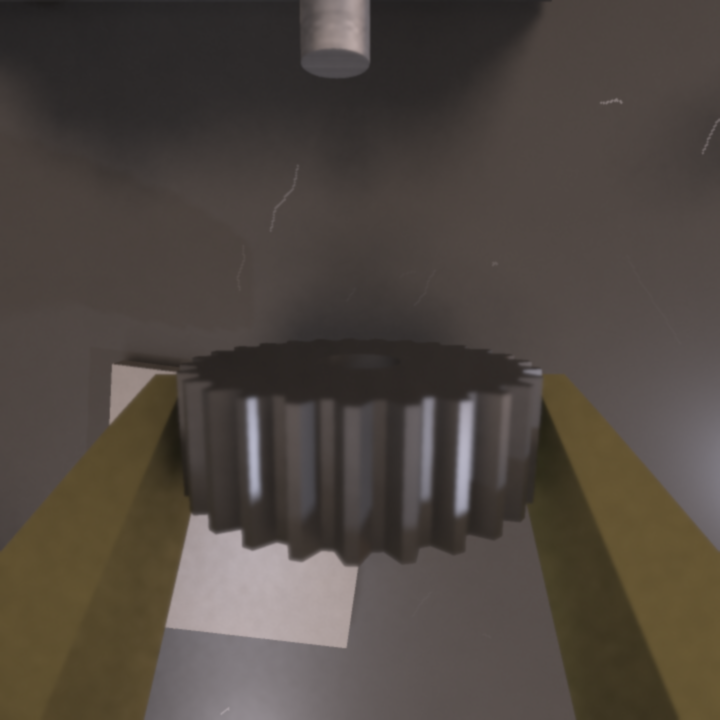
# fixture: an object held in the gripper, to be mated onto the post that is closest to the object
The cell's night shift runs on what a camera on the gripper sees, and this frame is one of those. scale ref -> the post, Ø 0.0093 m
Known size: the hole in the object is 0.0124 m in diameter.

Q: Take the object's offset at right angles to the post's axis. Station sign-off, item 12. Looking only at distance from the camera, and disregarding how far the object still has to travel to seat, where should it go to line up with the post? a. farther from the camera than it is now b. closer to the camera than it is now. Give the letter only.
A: a
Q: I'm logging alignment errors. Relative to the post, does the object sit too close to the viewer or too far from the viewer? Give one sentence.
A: It sits too close to the viewer.
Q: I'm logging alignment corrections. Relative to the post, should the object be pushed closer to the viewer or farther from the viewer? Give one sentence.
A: It should be pushed farther from the viewer.
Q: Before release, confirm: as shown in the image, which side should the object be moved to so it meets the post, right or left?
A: Left
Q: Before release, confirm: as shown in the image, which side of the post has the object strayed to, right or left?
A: Right
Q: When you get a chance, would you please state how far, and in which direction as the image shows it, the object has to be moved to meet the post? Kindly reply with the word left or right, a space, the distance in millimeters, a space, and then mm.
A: left 3.4 mm
